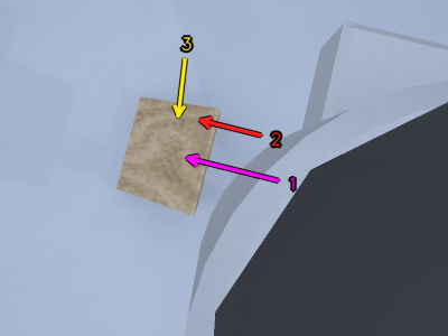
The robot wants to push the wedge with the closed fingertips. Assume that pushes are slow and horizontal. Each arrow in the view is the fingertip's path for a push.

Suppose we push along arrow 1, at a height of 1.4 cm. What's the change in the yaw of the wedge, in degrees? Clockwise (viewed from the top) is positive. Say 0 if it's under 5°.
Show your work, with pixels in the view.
The push goes from (277, 180) to (188, 158).
In the view, it goes mostly left.
The center of mass is at (177, 154).
The push's line passes through the center of mass.
Pushing left, through the center of mass, slides it with almost no turn.
Answer: 0
